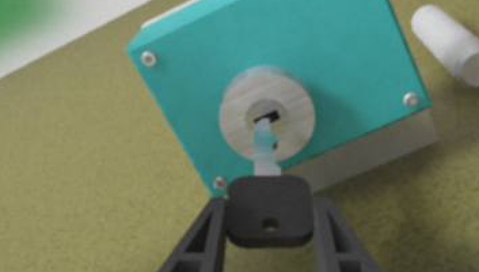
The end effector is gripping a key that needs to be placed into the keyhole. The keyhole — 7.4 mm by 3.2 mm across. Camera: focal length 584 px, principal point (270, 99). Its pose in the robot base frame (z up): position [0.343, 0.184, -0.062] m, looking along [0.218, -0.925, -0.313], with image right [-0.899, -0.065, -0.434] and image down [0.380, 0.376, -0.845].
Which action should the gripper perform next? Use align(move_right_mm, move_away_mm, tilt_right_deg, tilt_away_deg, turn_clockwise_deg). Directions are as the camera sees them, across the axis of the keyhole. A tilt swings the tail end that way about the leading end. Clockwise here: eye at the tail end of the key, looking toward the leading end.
align(0.4, 0.9, -2, -15, -26)
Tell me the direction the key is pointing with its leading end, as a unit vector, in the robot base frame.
[-0.01, -0.97, 0.25]
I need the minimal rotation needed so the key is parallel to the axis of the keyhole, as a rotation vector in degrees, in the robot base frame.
[14, 1, 5]
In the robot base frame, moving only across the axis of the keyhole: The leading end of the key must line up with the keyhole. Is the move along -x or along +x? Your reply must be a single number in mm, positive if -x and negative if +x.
-0.1
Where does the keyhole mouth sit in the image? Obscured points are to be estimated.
(267, 119)
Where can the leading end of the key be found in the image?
(265, 122)
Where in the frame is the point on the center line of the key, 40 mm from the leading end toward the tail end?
(270, 231)
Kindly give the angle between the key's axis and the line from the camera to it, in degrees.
37.5°
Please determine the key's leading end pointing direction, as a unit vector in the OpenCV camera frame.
[-0.03, -0.58, 0.82]
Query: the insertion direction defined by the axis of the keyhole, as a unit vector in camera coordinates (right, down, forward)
[0.00, -0.35, 0.94]
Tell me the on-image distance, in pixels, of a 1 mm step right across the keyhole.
3.5
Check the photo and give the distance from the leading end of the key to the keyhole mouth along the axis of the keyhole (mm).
4.3 mm
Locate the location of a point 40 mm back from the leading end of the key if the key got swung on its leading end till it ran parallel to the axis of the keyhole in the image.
(264, 194)
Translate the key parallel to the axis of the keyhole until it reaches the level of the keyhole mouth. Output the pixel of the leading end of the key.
(265, 116)
